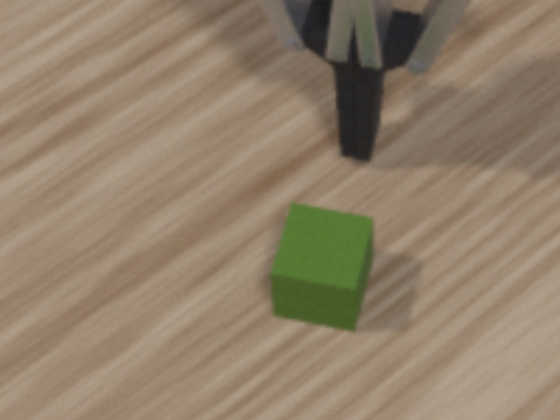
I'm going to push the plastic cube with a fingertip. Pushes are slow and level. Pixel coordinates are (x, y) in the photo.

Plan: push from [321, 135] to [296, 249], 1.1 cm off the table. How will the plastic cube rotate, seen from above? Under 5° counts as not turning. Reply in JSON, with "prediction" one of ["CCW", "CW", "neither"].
{"prediction": "CCW"}

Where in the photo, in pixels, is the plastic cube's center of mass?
[323, 267]

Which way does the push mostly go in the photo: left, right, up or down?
down
